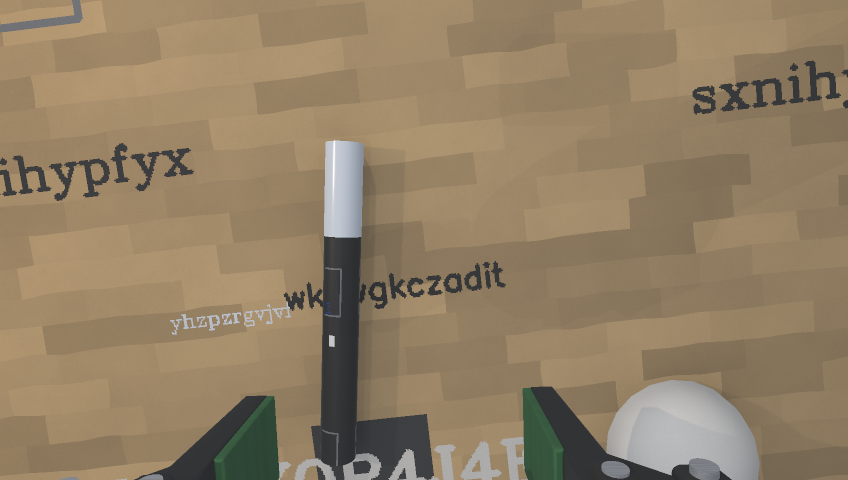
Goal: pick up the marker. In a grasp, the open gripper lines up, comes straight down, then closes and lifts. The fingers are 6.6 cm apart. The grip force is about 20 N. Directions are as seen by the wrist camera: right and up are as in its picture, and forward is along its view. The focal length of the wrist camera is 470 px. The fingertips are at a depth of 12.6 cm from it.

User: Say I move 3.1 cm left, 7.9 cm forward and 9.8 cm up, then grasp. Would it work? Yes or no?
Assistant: Yes

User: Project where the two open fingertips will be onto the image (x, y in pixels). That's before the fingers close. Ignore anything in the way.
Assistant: [262, 136] and [413, 130]

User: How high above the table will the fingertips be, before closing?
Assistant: 0.5 cm

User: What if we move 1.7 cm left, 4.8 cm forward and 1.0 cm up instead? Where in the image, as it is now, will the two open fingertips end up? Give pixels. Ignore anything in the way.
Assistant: [272, 355] and [450, 349]

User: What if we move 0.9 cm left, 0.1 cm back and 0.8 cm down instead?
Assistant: [244, 469] and [491, 461]

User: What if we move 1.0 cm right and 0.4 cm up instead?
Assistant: [313, 422] and [558, 414]

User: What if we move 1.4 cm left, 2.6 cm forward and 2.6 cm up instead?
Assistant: [258, 323] and [462, 316]
